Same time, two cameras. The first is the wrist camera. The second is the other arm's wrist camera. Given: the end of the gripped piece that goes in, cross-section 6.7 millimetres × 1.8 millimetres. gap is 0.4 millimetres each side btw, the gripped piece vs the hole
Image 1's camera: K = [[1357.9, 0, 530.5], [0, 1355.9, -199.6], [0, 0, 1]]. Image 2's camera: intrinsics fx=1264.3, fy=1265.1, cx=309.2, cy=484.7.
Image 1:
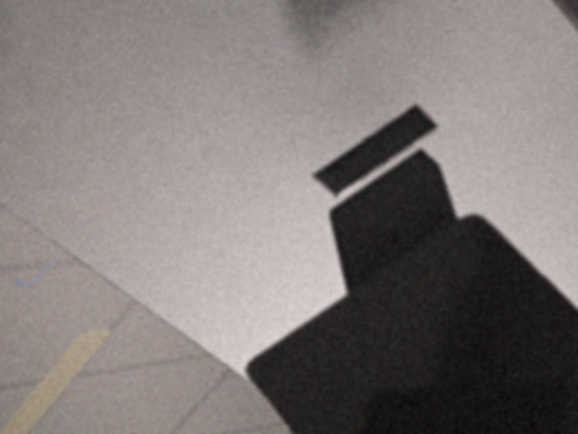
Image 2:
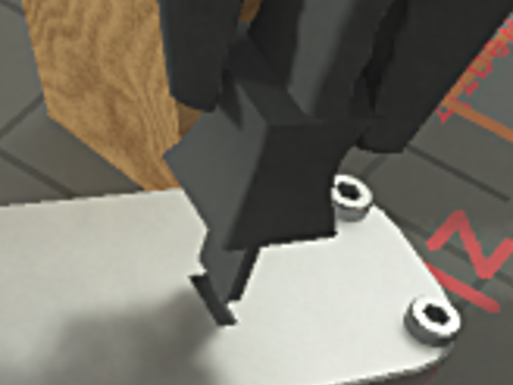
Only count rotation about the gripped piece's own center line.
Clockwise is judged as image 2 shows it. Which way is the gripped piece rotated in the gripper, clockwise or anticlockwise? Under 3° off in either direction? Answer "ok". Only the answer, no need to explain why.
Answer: anticlockwise
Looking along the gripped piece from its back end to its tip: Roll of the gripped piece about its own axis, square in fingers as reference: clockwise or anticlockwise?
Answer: anticlockwise
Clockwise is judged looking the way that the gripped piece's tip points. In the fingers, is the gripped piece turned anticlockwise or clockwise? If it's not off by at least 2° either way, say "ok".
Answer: anticlockwise
